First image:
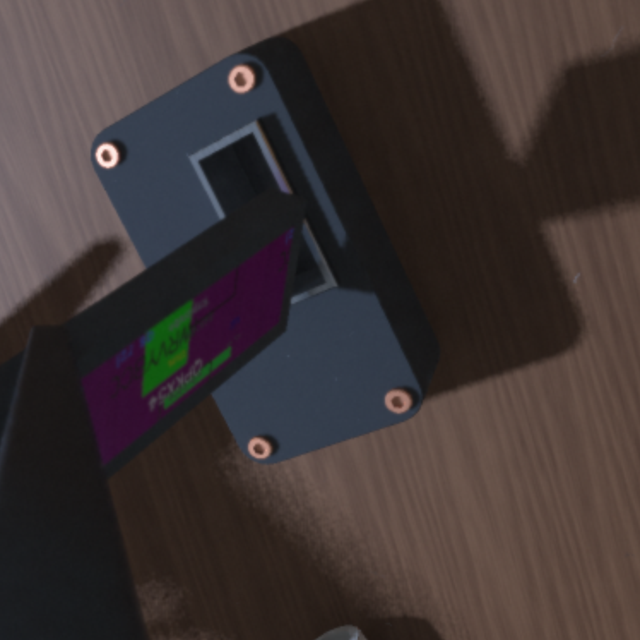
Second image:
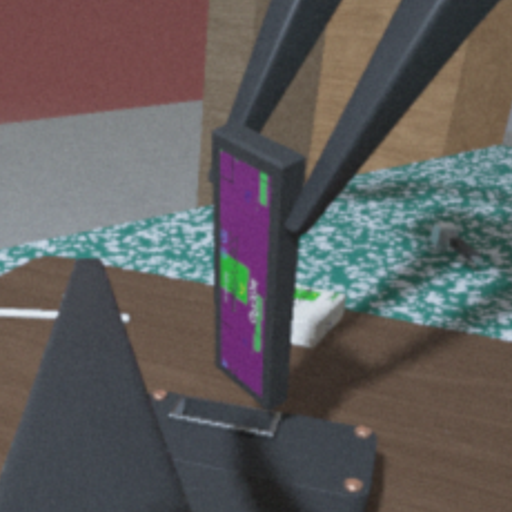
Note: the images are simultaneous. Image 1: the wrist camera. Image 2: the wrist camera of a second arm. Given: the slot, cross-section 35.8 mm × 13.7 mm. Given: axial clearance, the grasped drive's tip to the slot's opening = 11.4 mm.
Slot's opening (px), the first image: (261, 221)
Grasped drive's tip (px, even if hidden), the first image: (280, 259)
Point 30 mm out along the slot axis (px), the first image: (219, 262)
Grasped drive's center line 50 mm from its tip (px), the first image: (139, 365)
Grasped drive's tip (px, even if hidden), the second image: (249, 384)
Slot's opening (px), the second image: (224, 413)
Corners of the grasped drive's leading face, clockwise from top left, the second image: (218, 368), (232, 360), (282, 402), (268, 410)
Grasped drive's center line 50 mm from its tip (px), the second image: (253, 272)
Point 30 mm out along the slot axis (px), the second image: (231, 340)
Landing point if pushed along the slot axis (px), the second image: (246, 411)
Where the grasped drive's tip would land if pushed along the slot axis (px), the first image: (294, 244)
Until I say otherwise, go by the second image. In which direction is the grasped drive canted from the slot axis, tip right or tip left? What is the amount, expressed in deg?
Right, 4°
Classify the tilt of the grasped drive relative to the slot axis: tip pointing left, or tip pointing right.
Right
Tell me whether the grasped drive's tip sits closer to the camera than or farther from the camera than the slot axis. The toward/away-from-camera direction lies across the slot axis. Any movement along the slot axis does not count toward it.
Farther
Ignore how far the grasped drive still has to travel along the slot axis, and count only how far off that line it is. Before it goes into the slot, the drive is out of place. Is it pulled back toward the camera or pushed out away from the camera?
Pushed out
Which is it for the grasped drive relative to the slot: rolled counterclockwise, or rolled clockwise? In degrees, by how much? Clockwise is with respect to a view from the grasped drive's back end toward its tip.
Clockwise, 38°
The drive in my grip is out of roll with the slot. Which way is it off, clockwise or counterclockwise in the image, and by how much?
Clockwise, by 38°.
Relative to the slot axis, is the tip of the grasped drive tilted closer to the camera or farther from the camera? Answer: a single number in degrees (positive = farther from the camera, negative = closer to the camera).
16
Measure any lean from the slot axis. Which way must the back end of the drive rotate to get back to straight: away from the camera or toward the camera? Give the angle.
Away from the camera, 16°
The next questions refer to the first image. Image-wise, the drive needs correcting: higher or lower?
Higher
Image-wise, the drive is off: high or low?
Low
